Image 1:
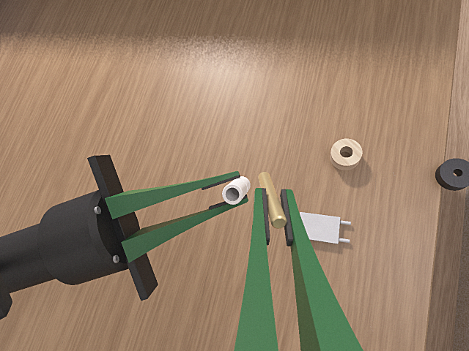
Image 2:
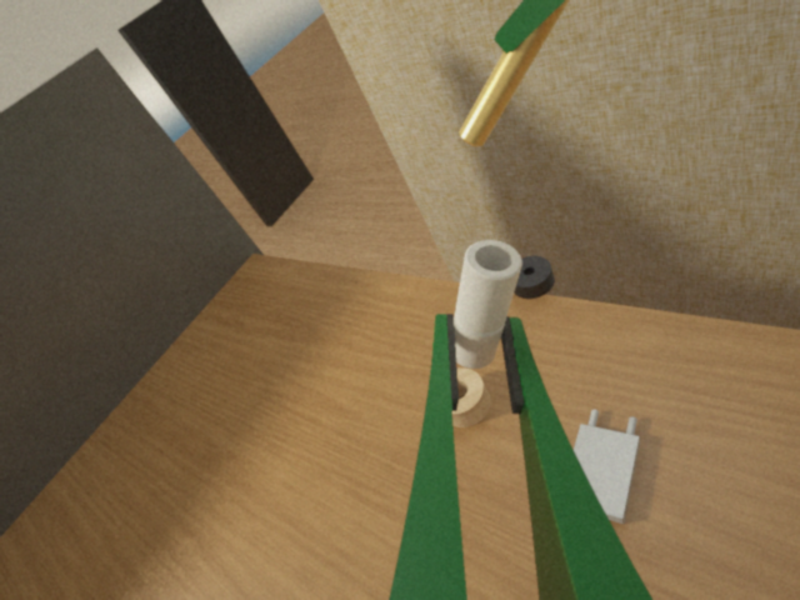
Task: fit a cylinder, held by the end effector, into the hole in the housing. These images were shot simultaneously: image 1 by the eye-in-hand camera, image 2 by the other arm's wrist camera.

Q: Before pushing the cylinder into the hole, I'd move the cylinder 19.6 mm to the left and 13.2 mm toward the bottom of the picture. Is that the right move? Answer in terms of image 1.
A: Not yet. Swing the cylinder's back end 13.2° to the left and 19.1° toward the top of the picture, pivoting on its leading end. Then make that move, and guide it straight in.
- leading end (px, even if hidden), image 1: (263, 176)
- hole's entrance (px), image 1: (232, 194)
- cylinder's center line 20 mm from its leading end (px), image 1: (270, 196)
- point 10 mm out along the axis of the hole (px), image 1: (228, 197)
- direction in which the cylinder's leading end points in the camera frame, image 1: [-0.04, -0.45, 0.89]
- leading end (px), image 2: (470, 140)
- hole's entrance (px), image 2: (493, 257)
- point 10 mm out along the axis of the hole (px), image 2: (501, 222)
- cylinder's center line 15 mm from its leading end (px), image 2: (505, 78)
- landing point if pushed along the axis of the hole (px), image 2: (462, 193)
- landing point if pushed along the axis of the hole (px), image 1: (266, 173)
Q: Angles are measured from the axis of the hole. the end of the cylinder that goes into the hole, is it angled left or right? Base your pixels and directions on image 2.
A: left
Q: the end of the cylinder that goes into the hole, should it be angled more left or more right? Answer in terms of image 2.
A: right
